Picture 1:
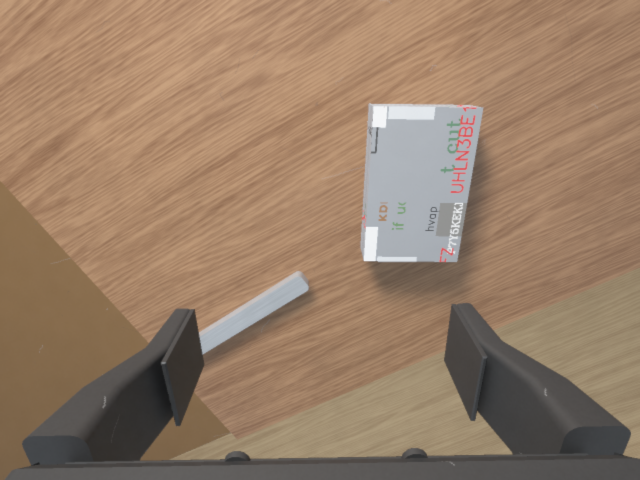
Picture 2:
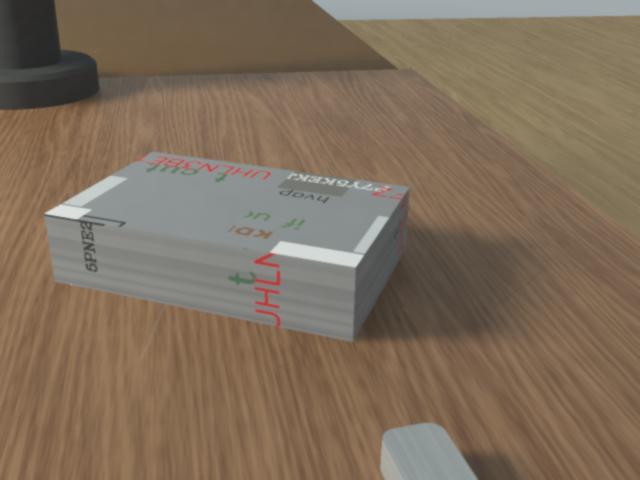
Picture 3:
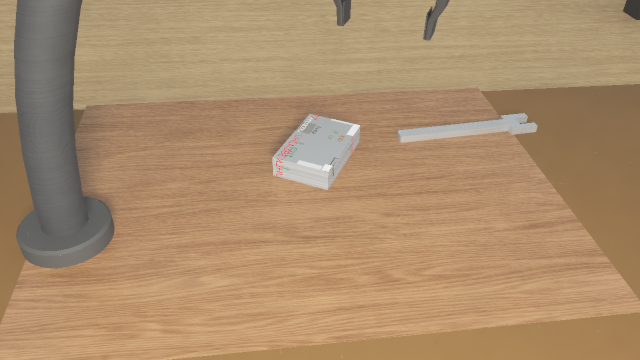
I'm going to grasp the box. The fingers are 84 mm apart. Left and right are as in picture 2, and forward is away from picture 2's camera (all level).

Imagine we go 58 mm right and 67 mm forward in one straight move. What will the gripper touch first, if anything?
Nothing
